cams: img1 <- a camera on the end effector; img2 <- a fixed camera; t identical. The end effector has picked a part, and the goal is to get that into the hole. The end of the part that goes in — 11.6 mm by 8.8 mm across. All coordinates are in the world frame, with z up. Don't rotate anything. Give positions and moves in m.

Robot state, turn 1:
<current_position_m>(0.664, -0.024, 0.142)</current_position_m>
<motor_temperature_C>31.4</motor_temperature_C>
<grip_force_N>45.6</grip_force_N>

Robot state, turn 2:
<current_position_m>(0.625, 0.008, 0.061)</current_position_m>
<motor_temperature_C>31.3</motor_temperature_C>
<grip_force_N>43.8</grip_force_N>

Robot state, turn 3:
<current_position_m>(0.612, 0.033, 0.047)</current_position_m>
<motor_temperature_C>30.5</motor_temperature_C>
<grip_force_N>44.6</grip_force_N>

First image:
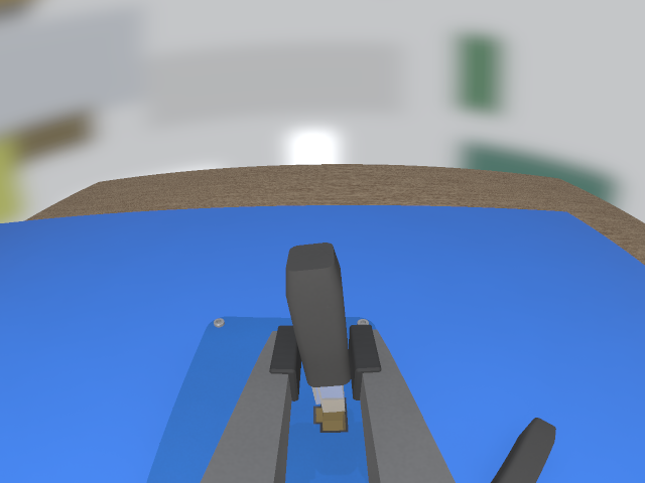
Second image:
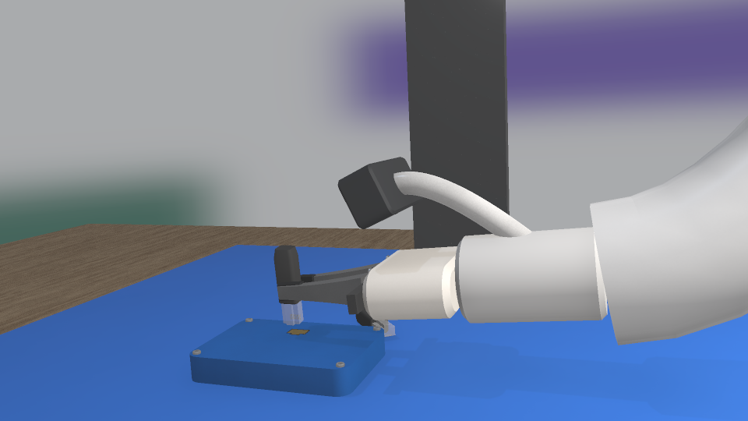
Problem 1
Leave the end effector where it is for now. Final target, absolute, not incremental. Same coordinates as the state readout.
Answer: (0.612, 0.033, 0.047)

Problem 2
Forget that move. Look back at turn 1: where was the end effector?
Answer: (0.664, -0.024, 0.142)

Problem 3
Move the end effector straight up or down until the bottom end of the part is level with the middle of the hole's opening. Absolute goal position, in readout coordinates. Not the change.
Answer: (0.612, 0.033, 0.041)
